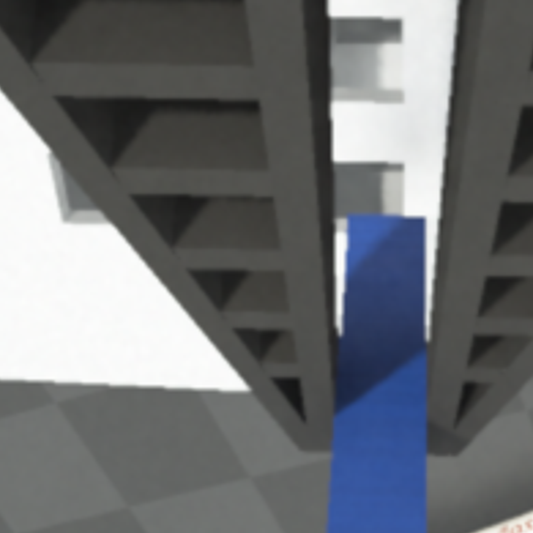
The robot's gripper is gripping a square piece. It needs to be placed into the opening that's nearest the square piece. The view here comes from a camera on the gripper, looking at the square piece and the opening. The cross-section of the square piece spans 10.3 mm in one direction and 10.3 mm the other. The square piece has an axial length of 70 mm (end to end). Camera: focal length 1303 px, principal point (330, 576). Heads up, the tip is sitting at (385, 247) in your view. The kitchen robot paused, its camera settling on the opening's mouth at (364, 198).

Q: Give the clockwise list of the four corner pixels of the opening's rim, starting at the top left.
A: (321, 160), (404, 162), (404, 235), (326, 233)

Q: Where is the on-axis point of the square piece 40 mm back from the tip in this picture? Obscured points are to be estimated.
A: (379, 457)

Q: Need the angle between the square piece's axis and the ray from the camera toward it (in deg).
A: 35°

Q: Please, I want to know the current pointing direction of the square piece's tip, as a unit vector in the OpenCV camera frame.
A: [0.05, -0.76, 0.65]

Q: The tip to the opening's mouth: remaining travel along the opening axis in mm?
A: 13.2 mm

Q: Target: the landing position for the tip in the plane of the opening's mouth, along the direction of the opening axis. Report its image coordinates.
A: (395, 196)

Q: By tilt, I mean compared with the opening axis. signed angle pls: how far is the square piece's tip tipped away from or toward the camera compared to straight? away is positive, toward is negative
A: -2°

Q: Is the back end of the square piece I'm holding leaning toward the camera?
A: No.

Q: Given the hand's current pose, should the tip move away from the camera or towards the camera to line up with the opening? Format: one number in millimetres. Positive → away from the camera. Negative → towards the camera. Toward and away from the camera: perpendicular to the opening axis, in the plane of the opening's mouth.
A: 1.4

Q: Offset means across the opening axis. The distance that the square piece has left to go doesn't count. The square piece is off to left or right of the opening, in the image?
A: Right

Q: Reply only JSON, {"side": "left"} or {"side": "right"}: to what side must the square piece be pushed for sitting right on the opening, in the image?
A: {"side": "left"}

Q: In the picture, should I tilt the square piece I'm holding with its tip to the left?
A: No

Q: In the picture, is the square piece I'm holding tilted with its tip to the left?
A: Yes
